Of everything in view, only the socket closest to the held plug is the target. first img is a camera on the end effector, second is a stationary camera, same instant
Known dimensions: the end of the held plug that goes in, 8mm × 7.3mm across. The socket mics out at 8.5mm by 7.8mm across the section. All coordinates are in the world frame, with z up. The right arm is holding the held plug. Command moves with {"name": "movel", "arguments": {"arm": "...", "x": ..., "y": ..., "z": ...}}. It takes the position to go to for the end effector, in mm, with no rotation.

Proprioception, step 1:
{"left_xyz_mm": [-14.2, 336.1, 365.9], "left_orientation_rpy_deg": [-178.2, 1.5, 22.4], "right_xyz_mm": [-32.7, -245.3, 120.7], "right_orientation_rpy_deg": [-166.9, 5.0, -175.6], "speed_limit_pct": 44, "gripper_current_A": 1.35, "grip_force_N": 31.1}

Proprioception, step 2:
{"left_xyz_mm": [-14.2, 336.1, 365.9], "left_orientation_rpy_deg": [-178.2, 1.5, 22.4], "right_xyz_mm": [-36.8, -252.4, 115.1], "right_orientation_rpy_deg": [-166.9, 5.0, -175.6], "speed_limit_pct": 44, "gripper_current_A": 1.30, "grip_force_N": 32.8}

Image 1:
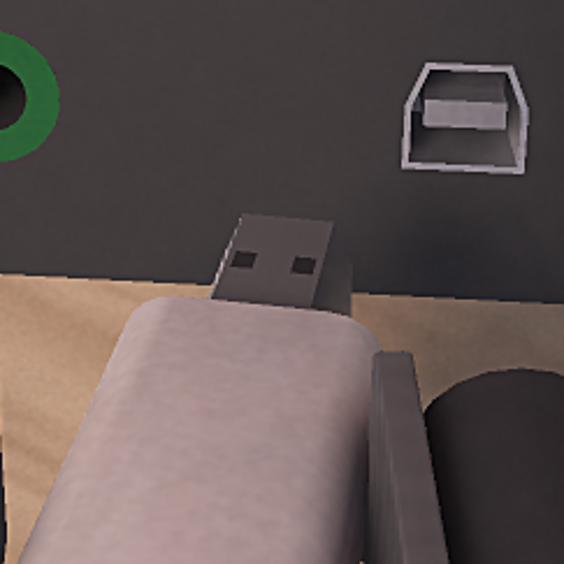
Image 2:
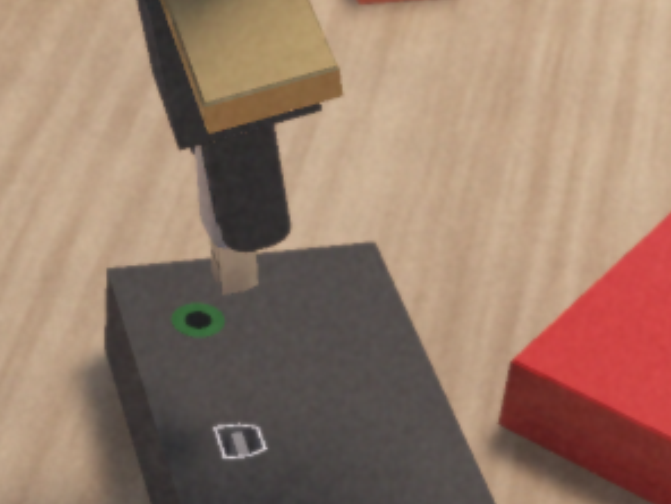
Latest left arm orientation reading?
[-178.2, 1.5, 22.4]
